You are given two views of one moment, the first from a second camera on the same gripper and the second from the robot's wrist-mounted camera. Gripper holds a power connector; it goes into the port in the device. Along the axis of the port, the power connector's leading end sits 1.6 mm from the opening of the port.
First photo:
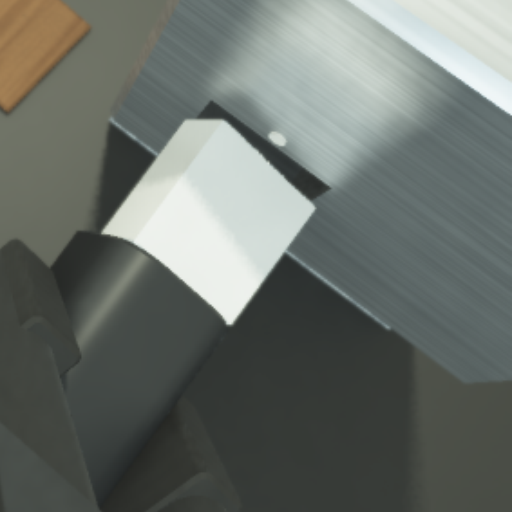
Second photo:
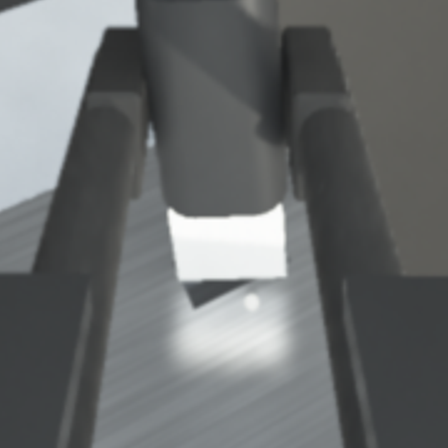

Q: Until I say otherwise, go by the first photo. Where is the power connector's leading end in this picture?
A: [238, 161]
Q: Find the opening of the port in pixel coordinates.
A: [255, 157]
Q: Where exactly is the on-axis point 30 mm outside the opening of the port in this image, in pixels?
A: [98, 352]
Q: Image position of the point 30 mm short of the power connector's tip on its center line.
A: [90, 362]
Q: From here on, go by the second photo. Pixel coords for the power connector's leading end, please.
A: [231, 237]
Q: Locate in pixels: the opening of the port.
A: [224, 246]
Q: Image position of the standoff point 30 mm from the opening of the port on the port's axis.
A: [219, 115]
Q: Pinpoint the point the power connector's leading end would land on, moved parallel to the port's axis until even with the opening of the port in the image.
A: [231, 243]
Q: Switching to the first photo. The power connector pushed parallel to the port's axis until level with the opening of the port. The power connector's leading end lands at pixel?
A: [246, 150]
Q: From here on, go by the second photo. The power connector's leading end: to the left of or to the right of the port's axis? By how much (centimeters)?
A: Right, 0.11 cm
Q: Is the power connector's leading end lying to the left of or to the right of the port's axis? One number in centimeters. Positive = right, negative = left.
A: 0.11
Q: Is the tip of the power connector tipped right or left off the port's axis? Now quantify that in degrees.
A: Right, 2 degrees
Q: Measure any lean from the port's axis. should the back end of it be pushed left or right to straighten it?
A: right
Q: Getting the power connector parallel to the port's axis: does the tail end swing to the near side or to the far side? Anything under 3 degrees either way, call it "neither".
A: neither
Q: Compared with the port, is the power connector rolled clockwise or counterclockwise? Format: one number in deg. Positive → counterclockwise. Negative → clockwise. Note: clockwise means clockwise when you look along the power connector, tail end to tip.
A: -25
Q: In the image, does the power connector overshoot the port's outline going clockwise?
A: Yes.
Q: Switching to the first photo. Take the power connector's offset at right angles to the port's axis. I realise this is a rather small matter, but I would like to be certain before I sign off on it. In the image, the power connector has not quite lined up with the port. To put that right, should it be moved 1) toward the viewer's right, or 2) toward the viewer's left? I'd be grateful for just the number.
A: 1
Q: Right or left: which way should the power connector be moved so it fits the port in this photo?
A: right
